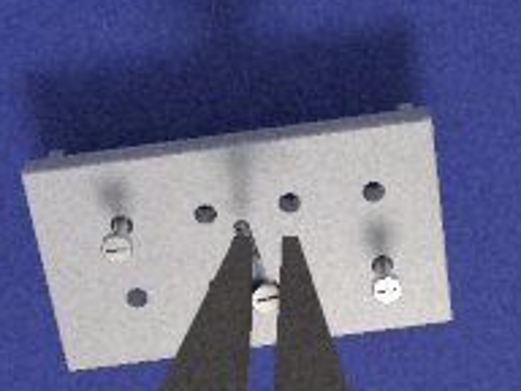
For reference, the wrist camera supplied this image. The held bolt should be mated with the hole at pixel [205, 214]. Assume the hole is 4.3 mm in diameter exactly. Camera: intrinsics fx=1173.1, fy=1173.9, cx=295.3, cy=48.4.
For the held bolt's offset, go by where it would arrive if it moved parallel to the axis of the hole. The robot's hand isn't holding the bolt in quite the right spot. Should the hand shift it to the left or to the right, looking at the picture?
It should shift it to the left.
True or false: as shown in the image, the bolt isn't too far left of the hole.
True
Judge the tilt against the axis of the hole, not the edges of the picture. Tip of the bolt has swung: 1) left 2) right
1
